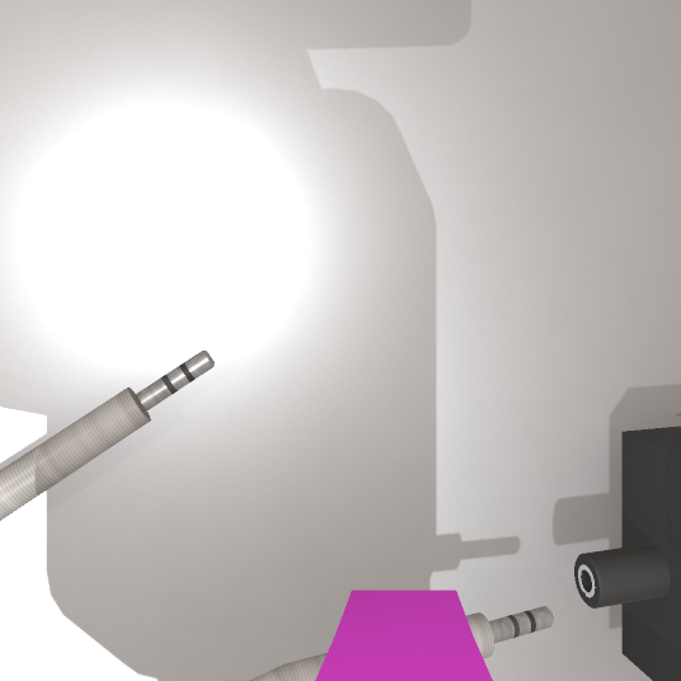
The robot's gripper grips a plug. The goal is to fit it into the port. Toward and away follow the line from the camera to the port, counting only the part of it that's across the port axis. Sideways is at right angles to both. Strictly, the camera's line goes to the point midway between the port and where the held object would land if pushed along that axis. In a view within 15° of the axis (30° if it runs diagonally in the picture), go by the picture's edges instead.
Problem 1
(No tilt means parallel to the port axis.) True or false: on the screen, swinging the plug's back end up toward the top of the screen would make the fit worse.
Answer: False
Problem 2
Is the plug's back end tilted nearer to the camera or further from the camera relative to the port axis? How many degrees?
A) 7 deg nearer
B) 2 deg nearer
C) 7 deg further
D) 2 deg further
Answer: A
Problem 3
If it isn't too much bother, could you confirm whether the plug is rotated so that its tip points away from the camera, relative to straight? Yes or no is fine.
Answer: Yes
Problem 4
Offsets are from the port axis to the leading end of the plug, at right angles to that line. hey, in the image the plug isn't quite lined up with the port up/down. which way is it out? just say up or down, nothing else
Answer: down
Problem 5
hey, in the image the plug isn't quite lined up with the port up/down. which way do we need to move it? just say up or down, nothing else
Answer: up
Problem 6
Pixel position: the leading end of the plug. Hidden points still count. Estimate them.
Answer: [549, 616]
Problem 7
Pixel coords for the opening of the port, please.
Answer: [586, 580]
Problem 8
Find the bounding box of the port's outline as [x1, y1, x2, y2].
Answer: [580, 569, 592, 592]
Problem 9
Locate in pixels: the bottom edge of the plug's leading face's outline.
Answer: [551, 623]
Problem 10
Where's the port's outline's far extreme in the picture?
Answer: [581, 581]
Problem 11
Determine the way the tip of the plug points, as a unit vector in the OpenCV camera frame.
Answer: [0.89, 0.00, 0.45]
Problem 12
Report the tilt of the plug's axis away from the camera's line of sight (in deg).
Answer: 57
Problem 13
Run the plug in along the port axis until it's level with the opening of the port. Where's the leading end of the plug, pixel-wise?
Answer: [593, 608]
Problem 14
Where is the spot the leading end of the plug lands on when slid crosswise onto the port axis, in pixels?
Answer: [543, 588]
